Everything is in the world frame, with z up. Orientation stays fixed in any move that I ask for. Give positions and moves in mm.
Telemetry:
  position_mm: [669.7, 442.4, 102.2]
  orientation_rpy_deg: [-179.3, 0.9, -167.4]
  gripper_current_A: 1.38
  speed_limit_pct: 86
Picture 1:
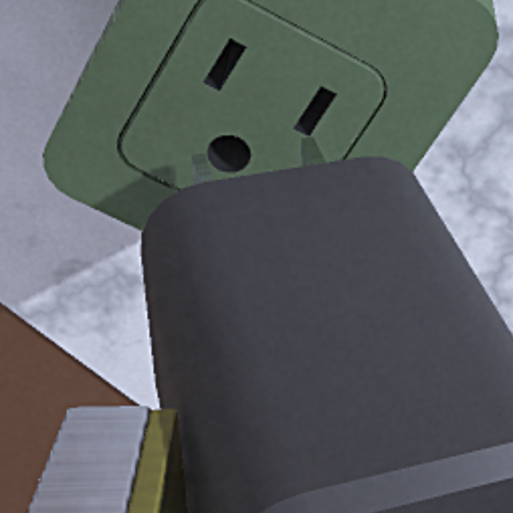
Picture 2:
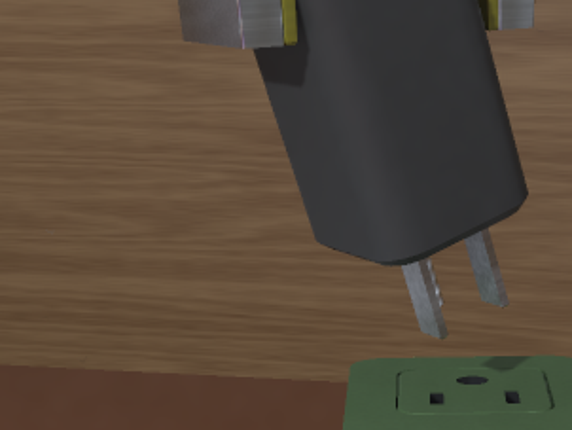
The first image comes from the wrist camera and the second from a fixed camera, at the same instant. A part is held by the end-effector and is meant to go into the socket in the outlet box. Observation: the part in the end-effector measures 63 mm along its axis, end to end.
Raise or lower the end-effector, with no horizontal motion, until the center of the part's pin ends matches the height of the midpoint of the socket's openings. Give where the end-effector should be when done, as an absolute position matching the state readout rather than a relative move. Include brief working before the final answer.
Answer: Now at [669.7, 442.4, 102.2]
Move by [0.0, 0.0, -12.6]
x: 669.7 + 0.0 = 669.7
y: 442.4 + 0.0 = 442.4
z: 102.2 - 12.6 = 89.6
=> [669.7, 442.4, 89.6]

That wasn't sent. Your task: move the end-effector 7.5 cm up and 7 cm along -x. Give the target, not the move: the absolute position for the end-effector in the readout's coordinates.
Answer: [599.7, 442.4, 177.2]
